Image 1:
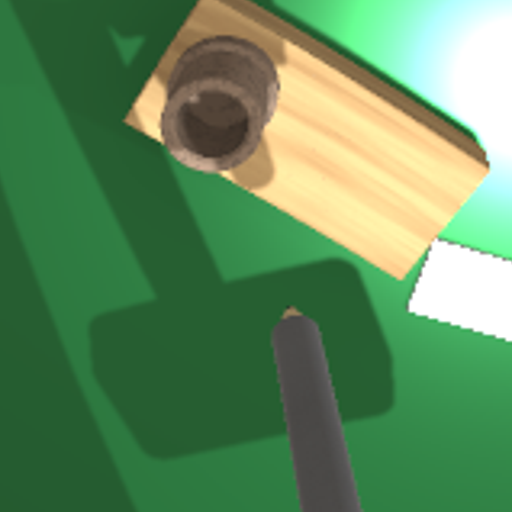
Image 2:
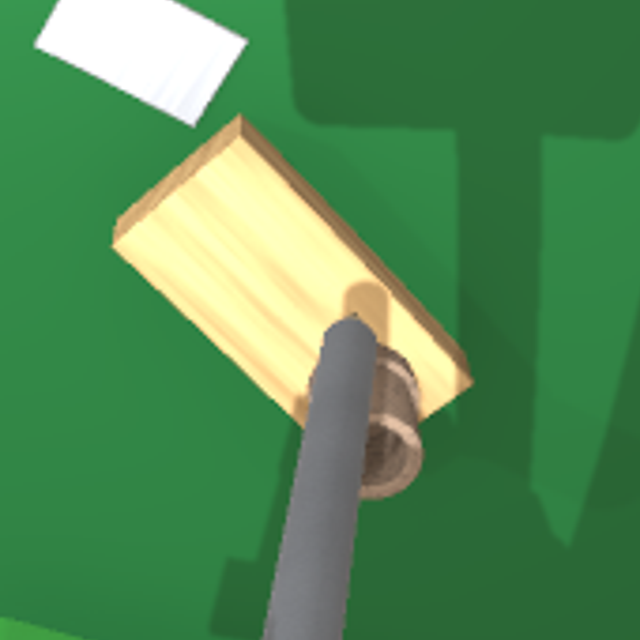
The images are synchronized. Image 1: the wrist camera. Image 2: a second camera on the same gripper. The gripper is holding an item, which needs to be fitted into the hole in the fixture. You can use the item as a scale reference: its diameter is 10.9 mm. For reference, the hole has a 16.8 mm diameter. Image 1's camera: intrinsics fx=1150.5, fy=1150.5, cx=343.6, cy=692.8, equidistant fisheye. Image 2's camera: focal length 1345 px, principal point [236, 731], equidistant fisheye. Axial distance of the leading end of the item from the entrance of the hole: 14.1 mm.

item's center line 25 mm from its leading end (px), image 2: [346, 367]
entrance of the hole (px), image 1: [211, 126]
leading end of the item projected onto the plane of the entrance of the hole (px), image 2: [349, 285]
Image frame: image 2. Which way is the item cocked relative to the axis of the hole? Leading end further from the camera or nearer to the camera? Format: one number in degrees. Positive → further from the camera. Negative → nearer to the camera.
3
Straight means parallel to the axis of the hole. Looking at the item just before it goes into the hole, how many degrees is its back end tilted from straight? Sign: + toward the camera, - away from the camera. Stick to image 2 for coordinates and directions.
+3°
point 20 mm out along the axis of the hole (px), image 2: [379, 507]
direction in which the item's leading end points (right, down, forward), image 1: [-0.13, -0.73, 0.67]
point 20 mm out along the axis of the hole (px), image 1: [201, 155]
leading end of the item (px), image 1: [289, 307]
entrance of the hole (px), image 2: [372, 458]
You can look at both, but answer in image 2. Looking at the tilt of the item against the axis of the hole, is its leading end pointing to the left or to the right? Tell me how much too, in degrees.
right, 7°
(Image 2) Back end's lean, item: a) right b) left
b
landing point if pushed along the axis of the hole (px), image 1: [292, 280]
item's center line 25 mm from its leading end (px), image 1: [300, 359]
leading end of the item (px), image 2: [354, 314]
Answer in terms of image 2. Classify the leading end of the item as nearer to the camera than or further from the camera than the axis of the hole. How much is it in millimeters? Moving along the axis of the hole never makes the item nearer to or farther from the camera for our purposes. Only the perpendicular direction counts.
nearer, 44.8 mm
